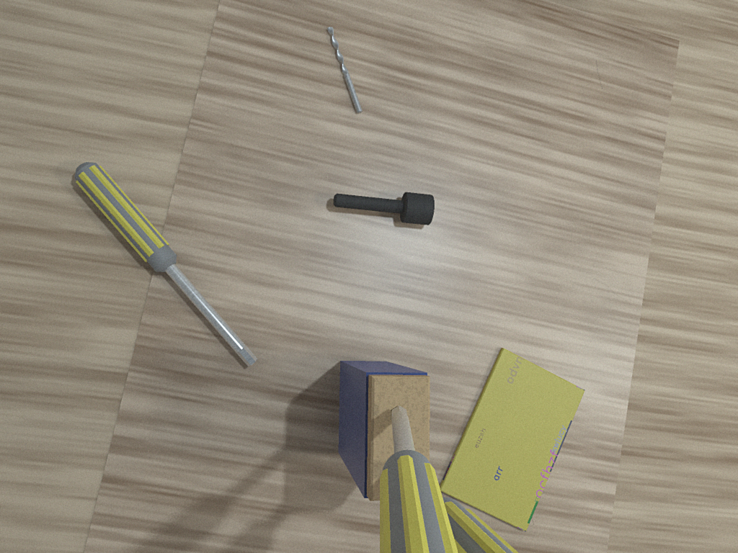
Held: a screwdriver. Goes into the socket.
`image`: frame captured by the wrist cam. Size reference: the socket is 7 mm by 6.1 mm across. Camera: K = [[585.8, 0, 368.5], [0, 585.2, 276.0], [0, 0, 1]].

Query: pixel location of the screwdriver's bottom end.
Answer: (399, 413)
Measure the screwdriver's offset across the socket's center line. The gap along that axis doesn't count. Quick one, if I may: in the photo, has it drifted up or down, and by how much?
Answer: Up, 2 mm
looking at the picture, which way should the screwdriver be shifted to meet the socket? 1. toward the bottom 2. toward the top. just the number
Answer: 1
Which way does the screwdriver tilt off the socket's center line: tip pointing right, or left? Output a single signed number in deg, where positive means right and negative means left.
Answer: 11
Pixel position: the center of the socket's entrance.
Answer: (397, 414)
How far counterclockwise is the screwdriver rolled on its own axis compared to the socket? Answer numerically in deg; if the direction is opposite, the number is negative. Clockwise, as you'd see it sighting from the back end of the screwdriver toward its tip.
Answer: 3
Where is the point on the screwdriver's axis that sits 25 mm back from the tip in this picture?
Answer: (401, 430)
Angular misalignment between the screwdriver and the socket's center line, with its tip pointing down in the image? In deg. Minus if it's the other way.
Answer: -5
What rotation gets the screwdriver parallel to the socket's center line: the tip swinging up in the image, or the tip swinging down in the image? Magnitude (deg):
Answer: 5 deg down
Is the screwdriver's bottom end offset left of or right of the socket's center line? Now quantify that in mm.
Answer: 1 mm left
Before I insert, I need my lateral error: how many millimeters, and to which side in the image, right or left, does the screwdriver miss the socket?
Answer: 1 mm, left
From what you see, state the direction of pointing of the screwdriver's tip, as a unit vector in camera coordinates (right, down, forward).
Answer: [0.02, 0.00, 1.00]
